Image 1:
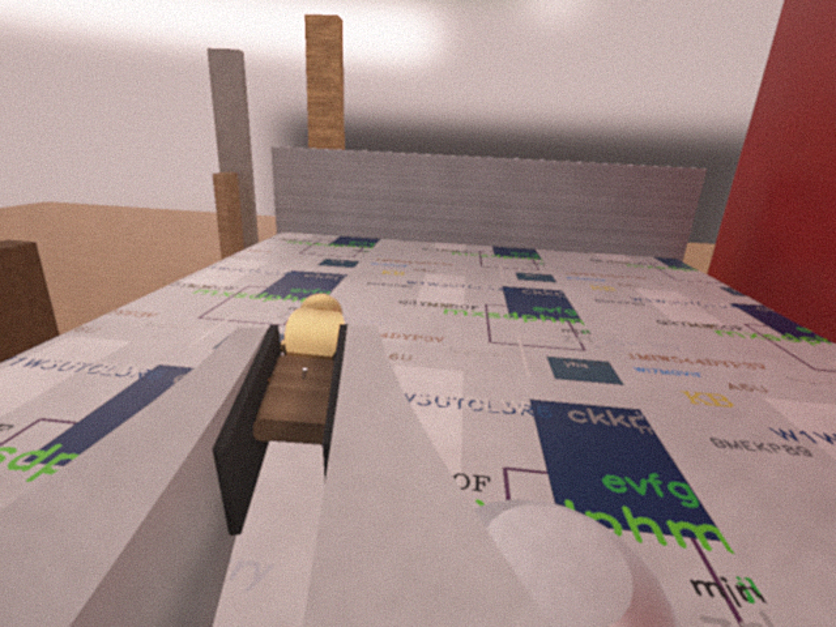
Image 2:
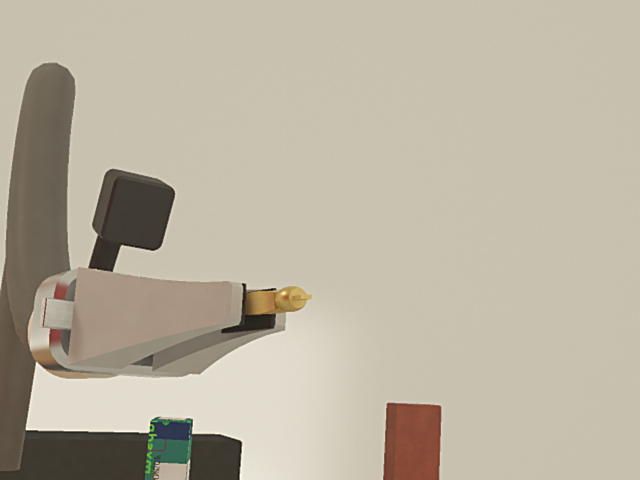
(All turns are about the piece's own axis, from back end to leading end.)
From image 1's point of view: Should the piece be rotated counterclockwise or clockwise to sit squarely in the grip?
Counterclockwise

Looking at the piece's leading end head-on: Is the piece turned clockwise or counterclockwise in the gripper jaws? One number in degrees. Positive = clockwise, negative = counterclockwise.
-9

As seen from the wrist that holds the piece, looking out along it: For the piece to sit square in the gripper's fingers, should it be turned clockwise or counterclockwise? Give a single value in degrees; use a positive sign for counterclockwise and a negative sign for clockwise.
+9

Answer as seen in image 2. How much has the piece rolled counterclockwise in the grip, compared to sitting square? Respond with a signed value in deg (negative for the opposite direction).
+9
